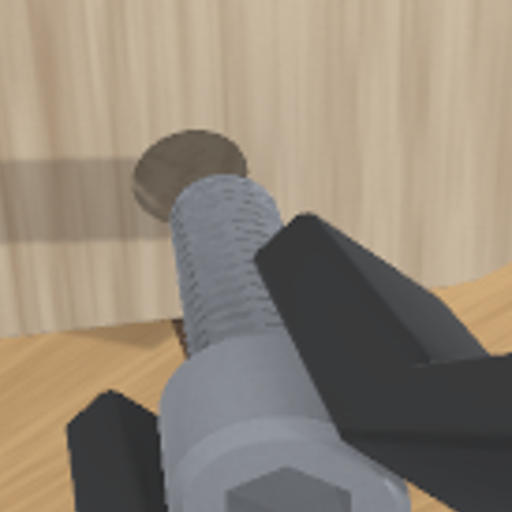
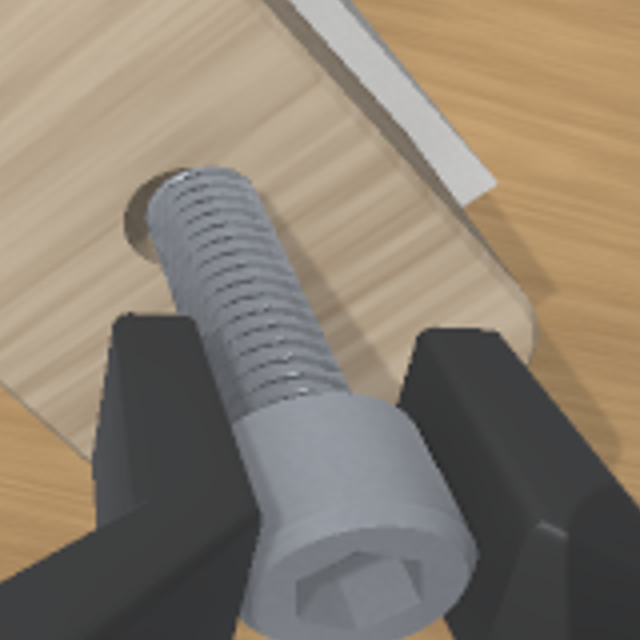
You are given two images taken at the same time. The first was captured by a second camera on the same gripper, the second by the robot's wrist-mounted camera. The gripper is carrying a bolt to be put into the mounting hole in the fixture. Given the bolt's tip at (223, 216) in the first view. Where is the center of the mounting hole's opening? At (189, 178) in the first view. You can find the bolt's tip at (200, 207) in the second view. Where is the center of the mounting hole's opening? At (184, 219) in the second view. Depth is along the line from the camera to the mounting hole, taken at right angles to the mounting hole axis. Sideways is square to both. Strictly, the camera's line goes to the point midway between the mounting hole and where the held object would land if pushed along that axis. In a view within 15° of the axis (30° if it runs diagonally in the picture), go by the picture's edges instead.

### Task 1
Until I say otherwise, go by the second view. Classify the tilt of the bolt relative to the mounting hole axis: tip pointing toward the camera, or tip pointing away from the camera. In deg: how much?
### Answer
toward, 9°

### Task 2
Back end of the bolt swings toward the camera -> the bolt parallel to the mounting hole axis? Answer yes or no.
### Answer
yes
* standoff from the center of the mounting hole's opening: 3.8 mm
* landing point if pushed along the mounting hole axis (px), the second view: (192, 187)

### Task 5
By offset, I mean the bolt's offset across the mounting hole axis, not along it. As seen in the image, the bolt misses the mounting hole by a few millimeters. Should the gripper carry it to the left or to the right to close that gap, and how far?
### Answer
To the left, 2.0 mm
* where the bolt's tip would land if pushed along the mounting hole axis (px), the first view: (214, 197)

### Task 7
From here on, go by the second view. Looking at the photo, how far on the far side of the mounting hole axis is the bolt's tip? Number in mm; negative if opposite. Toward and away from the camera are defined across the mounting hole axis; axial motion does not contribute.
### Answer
-3.6

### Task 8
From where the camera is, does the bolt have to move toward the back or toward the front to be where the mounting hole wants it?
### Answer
back
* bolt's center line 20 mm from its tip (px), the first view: (247, 327)
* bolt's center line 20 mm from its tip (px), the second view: (259, 351)

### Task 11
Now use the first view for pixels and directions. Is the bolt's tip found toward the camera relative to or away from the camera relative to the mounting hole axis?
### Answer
away
